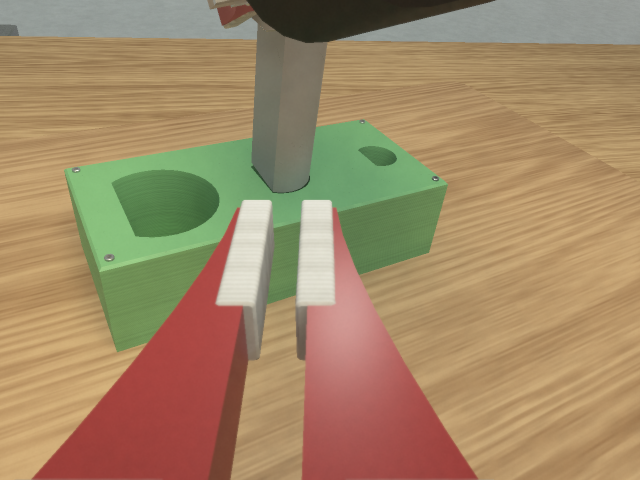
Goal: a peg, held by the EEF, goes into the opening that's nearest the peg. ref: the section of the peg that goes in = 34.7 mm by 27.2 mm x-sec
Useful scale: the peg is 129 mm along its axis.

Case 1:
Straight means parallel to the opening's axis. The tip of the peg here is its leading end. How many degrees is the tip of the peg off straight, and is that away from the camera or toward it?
4.8°, away from the camera

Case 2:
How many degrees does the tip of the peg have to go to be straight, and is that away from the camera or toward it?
4.8°, toward the camera

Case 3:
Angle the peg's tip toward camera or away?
toward

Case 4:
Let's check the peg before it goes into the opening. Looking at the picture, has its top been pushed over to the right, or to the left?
Right

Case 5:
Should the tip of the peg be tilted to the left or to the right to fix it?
The tip should be tilted to the right.
